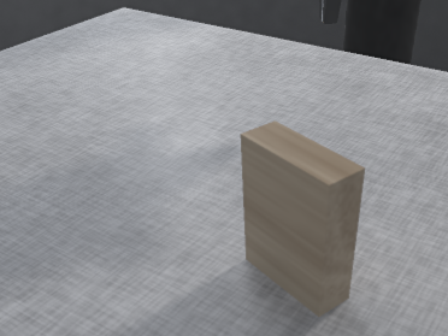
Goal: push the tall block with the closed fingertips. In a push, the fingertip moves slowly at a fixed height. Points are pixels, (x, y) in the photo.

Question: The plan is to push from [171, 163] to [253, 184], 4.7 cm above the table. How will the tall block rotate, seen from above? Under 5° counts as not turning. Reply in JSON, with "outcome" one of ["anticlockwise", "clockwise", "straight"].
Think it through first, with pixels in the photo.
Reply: In the photo, it goes mostly right.
The center of mass is at [297, 220]. Projected to the push's height, it's at [298, 196].
The push's line passes through the center of mass.
Pushing right, through the center of mass, slides it with almost no turn.
Answer: {"outcome": "straight"}
